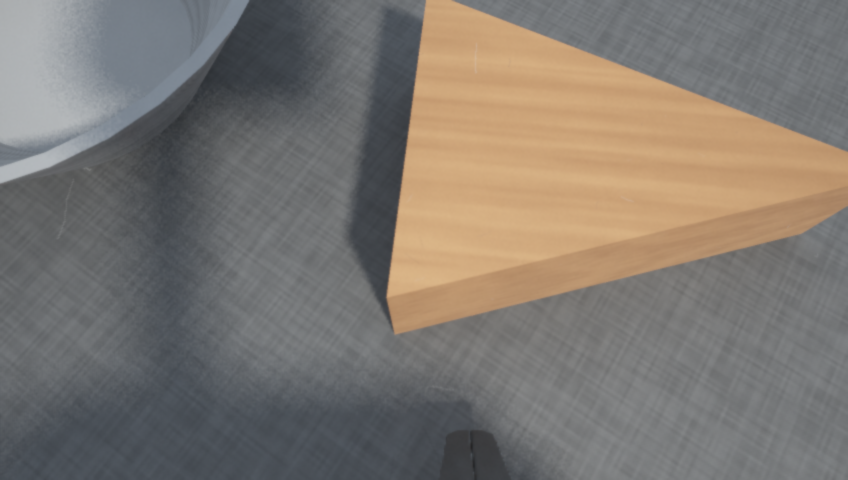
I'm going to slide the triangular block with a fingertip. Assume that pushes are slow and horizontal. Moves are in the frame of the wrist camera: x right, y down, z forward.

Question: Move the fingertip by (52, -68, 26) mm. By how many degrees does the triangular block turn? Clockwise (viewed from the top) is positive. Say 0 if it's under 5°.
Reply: -29
